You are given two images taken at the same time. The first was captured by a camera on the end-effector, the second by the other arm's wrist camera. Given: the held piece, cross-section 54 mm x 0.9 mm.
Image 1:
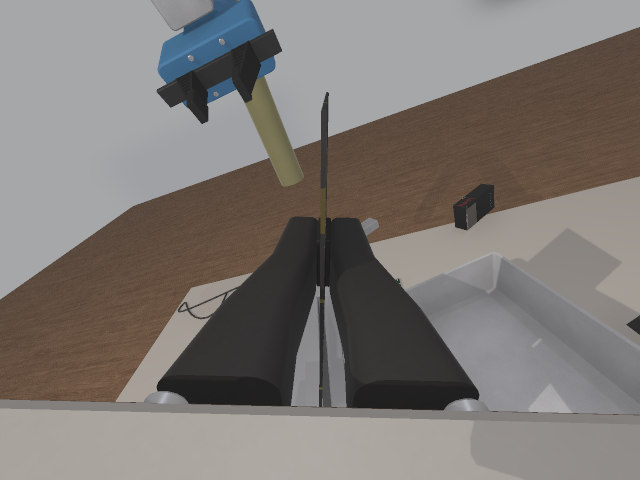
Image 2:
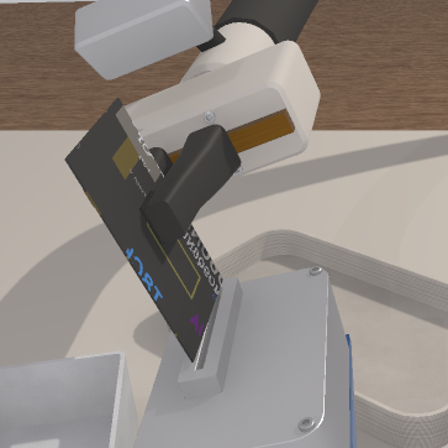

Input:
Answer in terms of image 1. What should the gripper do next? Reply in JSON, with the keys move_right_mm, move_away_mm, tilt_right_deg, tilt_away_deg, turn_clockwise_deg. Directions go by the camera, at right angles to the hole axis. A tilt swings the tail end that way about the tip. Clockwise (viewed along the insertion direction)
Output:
{"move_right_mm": 0.1, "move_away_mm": 1.3, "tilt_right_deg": -10, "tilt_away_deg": 1, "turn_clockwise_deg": -4}
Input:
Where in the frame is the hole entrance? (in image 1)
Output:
(322, 342)
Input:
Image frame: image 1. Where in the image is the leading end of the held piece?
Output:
(322, 342)
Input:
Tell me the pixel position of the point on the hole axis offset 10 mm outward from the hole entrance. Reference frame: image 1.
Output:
(318, 326)
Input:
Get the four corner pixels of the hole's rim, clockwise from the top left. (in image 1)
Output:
(317, 296), (322, 295), (331, 413), (323, 415)
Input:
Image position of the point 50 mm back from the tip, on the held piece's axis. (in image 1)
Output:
(324, 231)
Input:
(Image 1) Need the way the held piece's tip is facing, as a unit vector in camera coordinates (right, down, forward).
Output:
[-0.02, 0.85, 0.52]
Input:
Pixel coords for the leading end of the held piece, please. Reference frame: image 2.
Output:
(208, 318)
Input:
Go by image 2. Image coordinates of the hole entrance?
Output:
(210, 324)
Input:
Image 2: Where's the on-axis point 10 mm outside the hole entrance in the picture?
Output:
(202, 303)
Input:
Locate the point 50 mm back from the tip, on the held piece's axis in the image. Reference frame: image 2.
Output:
(145, 211)
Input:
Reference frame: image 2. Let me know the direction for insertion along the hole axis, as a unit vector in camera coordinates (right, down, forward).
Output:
[0.23, 0.87, 0.43]
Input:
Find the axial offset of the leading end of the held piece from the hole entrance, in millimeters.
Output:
2.1 mm
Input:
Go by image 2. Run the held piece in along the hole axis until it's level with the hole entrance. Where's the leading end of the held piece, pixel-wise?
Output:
(210, 322)
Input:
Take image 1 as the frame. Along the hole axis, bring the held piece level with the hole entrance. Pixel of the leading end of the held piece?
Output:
(323, 345)
